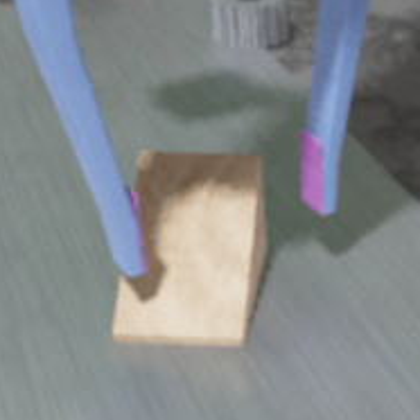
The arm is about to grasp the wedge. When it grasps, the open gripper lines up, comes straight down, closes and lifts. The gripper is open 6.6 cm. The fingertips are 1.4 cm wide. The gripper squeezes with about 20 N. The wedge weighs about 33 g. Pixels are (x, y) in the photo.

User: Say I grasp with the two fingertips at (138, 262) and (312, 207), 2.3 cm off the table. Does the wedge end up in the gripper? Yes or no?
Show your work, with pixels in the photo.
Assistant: Way in: clear.
The fingers overlap it by 0.8 cm from their tips.
They meet a corner or a slope.
That's too steep for friction to hold.
Answer: No
